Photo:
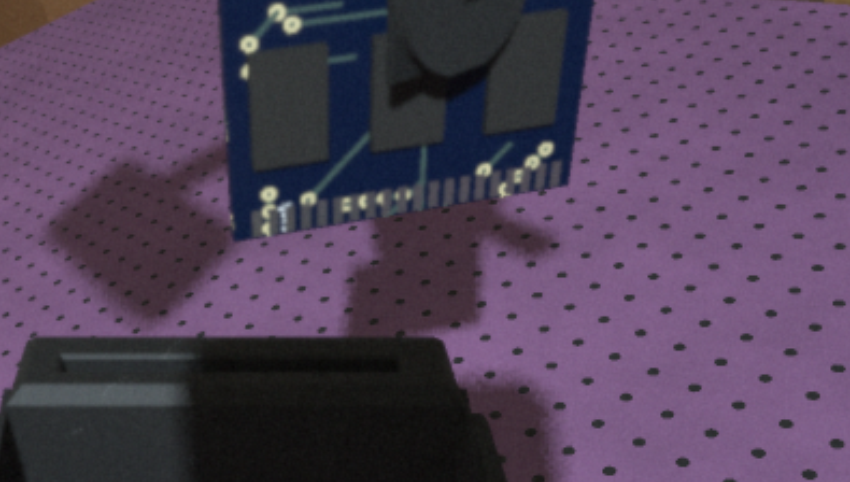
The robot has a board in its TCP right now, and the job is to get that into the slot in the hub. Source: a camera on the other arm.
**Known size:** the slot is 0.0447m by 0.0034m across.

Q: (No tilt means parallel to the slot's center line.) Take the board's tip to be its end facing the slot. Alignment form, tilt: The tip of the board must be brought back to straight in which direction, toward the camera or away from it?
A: The tip must be brought back 7.0° toward the camera.

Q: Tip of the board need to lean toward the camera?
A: Yes

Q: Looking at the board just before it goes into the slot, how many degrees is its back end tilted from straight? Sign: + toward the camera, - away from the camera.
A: +7.0°

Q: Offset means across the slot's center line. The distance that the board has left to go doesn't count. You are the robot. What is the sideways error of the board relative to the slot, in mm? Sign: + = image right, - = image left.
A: +21.2 mm

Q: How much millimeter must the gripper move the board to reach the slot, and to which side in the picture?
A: 21.2 mm to the left

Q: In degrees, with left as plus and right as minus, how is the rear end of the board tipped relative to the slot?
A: +2.2°

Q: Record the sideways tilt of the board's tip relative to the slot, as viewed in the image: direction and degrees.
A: Right, 2.2°

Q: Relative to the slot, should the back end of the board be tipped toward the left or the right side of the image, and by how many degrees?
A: Toward the right side, 2.2 degrees

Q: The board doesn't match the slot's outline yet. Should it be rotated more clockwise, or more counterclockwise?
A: It should be rotated more clockwise.

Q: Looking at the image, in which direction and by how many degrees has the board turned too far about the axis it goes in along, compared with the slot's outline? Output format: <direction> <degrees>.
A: counterclockwise 13.0

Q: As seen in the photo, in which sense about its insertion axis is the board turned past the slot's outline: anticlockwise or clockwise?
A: anticlockwise
